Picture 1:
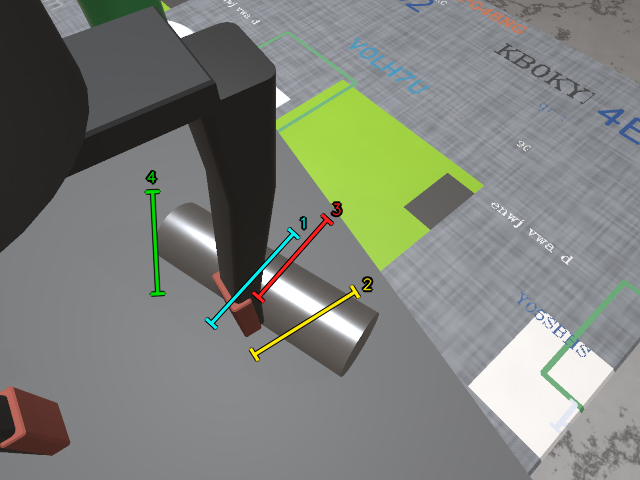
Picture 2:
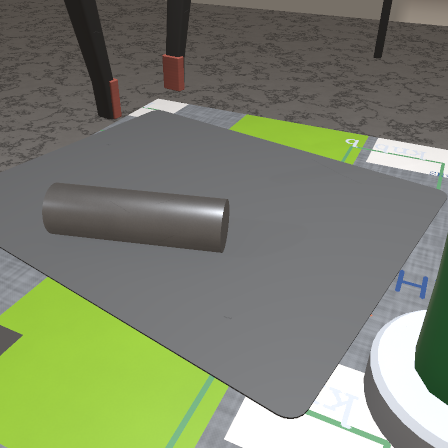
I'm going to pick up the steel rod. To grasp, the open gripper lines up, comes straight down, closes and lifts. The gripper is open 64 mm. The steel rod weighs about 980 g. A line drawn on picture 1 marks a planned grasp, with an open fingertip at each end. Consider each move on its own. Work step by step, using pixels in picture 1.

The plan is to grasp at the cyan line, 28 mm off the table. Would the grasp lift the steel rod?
Open fingertips: [211, 323] and [293, 233]
Way in: clear.
The fingers overlap it by 9 mm from their tips.
They meet a corner or a slope.
That's too steep for friction to hold.
Answer: No.

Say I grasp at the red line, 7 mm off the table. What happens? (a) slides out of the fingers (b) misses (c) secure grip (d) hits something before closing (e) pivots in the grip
Open fingertips: [258, 297] and [327, 219]
Way in: a finger hits the steel rod at [239, 267].
Answer: d
